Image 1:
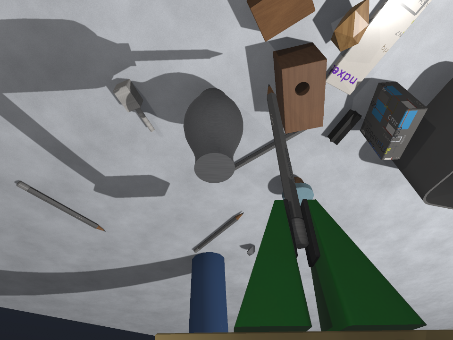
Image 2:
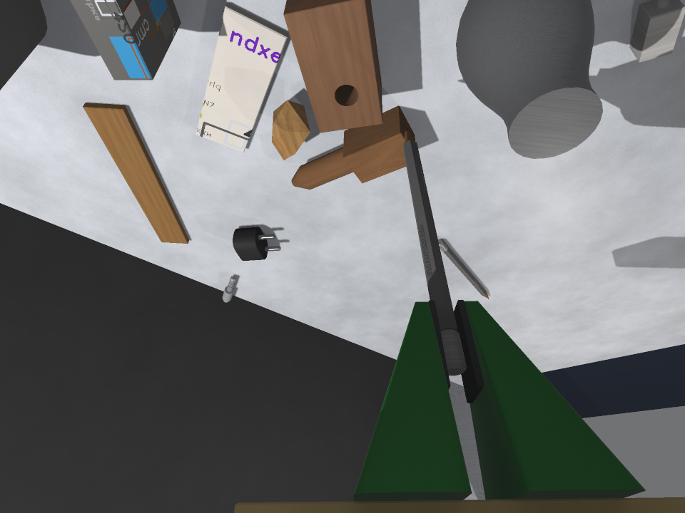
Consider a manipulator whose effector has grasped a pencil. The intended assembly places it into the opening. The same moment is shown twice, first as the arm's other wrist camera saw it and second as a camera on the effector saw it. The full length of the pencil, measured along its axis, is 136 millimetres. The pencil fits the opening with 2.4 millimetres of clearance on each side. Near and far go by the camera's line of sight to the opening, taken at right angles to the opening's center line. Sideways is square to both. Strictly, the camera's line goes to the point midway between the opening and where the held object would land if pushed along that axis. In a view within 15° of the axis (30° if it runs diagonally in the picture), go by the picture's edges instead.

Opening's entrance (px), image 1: [302, 88]
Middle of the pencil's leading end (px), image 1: [268, 84]
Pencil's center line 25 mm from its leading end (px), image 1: [272, 103]
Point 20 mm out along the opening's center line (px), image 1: [308, 100]
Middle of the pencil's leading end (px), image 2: [406, 128]
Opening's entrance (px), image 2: [346, 95]
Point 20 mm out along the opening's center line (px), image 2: [345, 120]
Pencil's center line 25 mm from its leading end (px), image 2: [412, 156]
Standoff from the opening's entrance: 11.9 mm
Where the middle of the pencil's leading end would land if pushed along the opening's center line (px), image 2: [405, 113]
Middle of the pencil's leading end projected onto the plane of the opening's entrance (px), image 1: [266, 78]
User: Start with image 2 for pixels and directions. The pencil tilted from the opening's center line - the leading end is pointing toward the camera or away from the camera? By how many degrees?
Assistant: Away, 6.4 degrees
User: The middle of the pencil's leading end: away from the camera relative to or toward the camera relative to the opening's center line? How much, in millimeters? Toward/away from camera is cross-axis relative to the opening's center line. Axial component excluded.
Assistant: Away, 13.0 mm
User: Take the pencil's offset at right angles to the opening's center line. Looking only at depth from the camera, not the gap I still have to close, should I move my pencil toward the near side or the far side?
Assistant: Toward the near side.
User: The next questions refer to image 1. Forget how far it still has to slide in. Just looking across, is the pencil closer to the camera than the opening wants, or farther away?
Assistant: closer
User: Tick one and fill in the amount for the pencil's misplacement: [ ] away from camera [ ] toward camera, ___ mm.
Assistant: Toward camera, 25.3 mm
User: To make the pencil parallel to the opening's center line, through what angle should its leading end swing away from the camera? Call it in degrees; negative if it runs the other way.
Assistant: 4.5
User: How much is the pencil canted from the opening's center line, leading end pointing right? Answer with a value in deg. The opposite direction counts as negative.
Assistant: 5.4
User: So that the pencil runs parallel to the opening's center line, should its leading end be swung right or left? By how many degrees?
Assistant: Left, 5.4 degrees
